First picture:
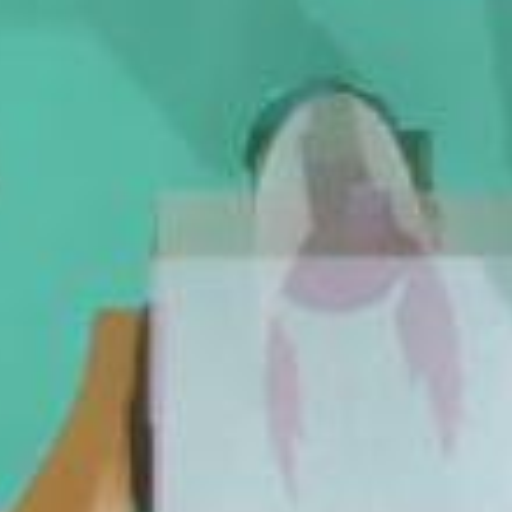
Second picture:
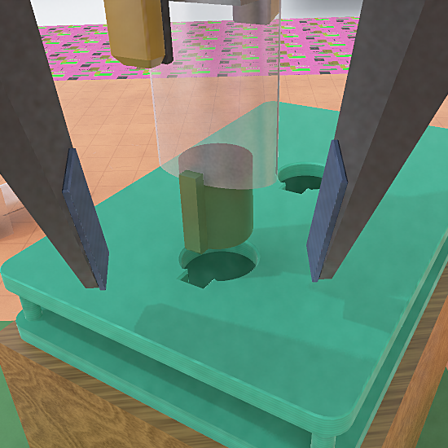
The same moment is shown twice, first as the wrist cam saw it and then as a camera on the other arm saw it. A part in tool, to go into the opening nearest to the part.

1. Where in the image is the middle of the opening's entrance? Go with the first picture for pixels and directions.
(324, 159)
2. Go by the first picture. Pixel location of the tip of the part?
(325, 179)
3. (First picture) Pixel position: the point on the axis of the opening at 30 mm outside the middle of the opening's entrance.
(339, 238)
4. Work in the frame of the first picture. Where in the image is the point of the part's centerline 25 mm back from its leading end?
(337, 248)
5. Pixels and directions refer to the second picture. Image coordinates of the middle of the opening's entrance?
(219, 256)
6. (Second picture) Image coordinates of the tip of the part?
(218, 231)
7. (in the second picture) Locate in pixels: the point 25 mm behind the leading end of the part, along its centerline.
(214, 145)
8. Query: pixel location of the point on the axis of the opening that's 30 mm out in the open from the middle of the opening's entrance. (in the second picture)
(214, 157)
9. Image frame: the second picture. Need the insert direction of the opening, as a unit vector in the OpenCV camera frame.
[0.04, 0.85, 0.53]
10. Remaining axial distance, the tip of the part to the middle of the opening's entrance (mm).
8 mm
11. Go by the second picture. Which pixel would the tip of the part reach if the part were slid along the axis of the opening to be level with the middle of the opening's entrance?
(219, 255)
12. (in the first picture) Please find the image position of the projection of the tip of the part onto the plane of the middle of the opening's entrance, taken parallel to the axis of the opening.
(321, 160)
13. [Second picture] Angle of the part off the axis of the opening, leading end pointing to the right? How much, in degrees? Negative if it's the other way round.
0
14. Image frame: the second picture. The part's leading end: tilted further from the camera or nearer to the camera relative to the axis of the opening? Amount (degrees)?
0 deg
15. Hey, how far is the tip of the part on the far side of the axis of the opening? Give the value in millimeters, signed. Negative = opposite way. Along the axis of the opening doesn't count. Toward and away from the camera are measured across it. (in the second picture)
0
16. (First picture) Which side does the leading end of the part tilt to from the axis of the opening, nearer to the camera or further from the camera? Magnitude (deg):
0 deg
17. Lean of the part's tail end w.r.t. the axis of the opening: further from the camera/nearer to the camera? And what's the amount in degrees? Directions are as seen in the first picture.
0 deg
